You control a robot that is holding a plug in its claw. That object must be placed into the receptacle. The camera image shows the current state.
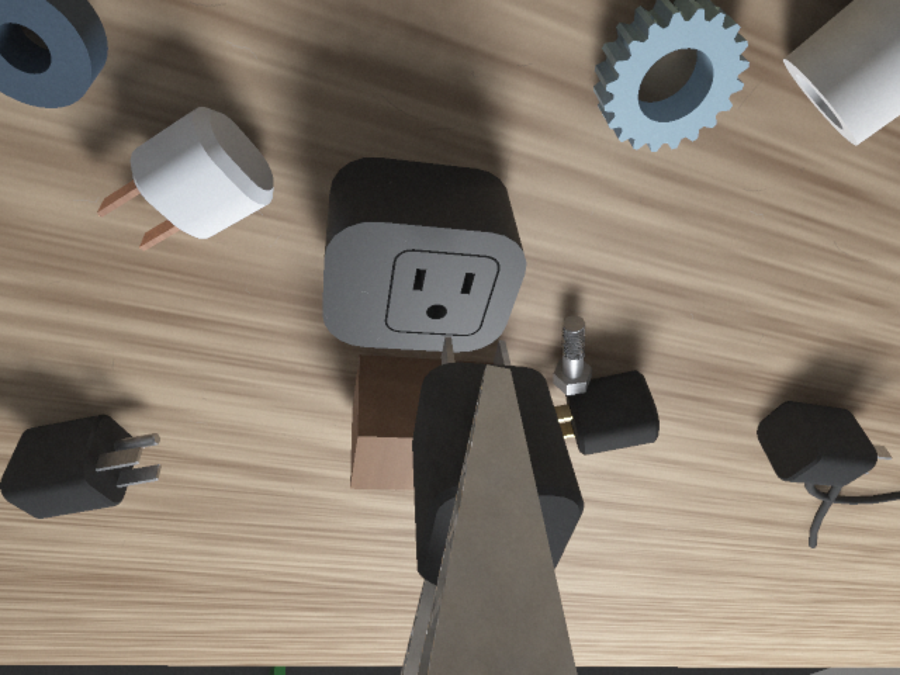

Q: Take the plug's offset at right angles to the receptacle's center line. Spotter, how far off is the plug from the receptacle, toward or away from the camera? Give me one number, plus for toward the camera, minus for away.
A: -1.6 mm

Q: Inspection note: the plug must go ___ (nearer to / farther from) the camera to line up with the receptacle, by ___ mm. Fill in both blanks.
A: Nearer to, 1.6 mm

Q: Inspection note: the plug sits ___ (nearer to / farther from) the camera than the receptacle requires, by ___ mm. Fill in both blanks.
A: Farther from, 1.6 mm

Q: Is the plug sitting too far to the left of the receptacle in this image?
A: No

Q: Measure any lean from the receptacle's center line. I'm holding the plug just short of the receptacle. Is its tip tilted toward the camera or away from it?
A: Away from the camera.
